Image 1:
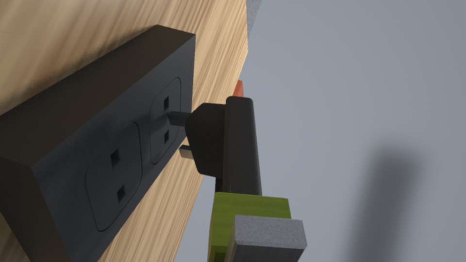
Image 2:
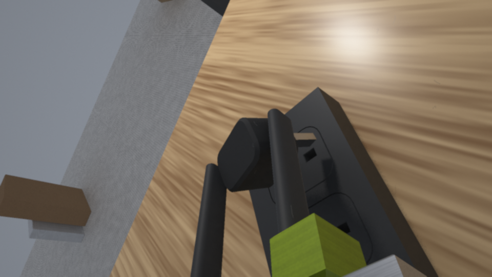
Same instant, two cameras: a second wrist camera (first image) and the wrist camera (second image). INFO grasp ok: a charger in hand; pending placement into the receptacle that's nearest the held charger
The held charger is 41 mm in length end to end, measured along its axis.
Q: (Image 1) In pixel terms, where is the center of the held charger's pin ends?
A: (175, 134)
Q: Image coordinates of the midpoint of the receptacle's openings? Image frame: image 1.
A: (166, 121)
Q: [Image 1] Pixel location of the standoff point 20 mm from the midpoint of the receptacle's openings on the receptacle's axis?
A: (201, 132)
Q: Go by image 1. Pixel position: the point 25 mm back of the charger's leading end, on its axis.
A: (214, 140)
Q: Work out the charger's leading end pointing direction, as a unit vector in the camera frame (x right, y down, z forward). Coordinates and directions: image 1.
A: [-0.88, -0.11, 0.46]
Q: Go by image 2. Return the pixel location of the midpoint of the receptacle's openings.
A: (294, 165)
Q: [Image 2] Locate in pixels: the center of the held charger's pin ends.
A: (300, 152)
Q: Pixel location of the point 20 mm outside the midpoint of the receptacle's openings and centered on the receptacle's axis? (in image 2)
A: (271, 156)
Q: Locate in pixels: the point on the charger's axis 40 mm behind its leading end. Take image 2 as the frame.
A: (236, 156)
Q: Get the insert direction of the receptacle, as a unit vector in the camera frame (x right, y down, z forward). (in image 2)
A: [0.71, 0.31, 0.63]
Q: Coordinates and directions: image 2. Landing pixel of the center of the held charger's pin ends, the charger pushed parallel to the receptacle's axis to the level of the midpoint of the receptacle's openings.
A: (305, 155)
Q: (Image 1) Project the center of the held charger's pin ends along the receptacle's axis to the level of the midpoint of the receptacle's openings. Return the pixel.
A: (168, 132)
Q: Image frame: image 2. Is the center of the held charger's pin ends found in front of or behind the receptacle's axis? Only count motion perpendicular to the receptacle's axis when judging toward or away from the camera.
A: In front
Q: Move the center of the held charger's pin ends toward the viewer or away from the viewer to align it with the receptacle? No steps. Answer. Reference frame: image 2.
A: Away
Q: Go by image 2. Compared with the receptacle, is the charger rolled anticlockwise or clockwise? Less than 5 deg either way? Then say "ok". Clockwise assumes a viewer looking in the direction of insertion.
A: ok
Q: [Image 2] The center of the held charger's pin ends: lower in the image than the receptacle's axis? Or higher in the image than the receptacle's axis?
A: Higher
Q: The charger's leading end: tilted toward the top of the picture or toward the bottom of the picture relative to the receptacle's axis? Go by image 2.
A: Up
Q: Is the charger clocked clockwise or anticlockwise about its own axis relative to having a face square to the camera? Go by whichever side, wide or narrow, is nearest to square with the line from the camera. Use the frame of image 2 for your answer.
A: Anticlockwise
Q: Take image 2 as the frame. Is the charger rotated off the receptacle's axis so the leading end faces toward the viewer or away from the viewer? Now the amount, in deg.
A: Toward, 4 deg
